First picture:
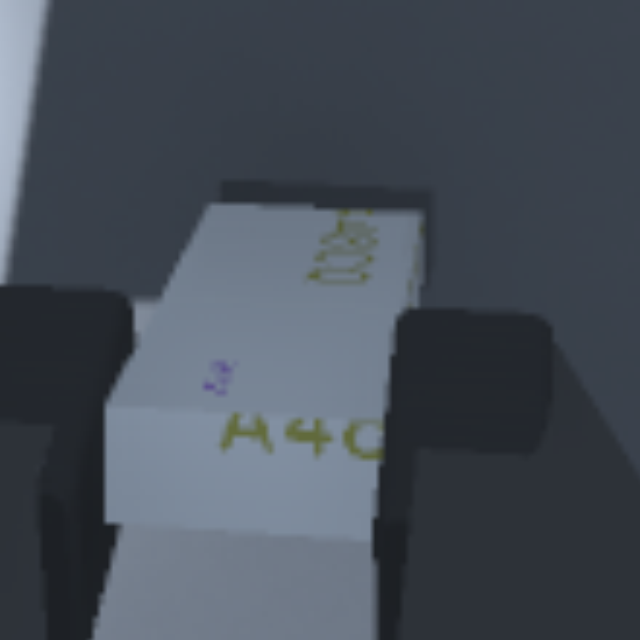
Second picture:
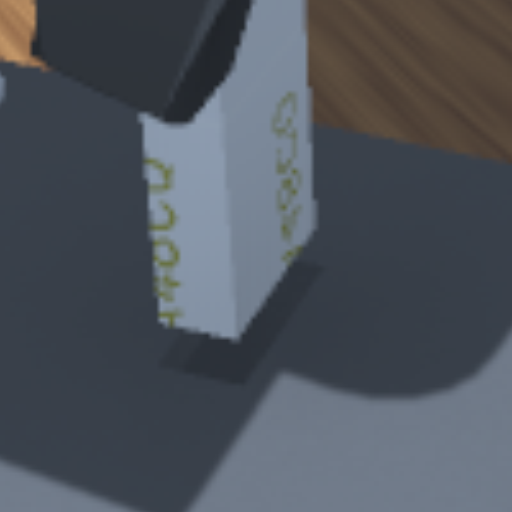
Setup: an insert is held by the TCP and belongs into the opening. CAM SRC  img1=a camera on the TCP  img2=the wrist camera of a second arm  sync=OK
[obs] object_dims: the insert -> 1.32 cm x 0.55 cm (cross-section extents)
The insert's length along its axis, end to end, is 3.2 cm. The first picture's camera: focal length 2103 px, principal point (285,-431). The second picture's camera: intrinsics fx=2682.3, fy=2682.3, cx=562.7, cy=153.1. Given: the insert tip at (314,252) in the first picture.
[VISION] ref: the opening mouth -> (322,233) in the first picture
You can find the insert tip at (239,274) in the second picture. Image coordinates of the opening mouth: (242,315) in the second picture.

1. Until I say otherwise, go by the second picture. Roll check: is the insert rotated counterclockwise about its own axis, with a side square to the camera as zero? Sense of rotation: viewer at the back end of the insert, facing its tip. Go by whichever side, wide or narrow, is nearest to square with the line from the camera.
no
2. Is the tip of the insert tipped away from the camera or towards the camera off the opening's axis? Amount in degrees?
0.1 degrees towards
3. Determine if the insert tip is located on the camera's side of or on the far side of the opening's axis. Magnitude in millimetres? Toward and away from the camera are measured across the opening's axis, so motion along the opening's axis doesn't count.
0.1 mm to the camera's side
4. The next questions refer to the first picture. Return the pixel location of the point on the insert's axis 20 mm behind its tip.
(273,377)
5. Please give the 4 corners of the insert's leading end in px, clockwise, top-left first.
(209,202), (421,213), (420,303), (208,291)
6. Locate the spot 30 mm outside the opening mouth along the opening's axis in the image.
(260,426)
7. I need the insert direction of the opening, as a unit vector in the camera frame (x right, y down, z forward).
[0.12, 0.00, 0.99]
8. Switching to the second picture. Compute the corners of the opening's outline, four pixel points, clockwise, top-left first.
(242,248), (324,266), (243,386), (156,366)
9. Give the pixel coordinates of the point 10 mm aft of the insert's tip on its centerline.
(231,152)
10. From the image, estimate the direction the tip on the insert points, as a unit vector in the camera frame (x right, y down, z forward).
[-0.02, 0.82, 0.57]
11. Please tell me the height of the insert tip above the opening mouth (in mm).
3.6
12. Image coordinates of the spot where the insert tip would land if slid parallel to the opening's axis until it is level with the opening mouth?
(242,316)
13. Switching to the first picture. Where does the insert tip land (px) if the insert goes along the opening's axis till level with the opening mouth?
(320,234)
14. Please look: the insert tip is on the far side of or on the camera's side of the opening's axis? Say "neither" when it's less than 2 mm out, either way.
neither
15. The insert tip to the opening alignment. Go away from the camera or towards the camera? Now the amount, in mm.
0.1 mm towards
